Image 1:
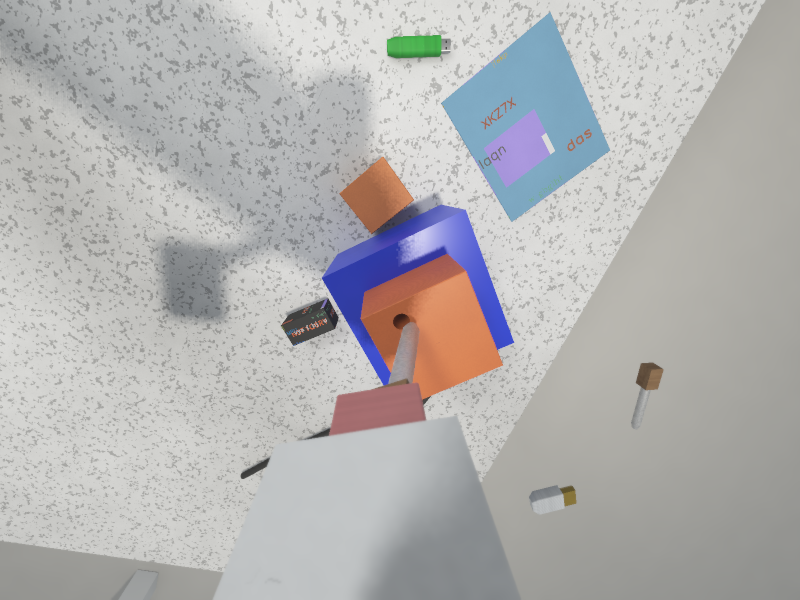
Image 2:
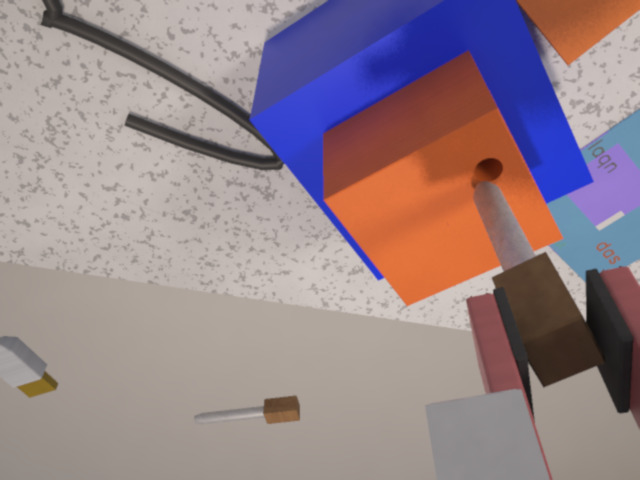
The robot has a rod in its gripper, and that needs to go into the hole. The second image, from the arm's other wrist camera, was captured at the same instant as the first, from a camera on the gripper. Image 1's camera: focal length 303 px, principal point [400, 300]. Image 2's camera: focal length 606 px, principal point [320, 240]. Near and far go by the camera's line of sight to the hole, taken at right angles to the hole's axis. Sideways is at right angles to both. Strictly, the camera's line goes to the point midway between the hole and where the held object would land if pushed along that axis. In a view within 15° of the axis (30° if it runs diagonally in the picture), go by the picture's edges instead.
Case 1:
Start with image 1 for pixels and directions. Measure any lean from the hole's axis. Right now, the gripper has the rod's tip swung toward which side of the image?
Right
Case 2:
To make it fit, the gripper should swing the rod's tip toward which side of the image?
Left
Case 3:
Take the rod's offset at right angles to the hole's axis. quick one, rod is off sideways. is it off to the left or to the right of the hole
to the right
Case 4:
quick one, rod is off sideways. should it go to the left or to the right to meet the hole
to the left
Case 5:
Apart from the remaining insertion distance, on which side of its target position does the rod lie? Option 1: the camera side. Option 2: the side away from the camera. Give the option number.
2
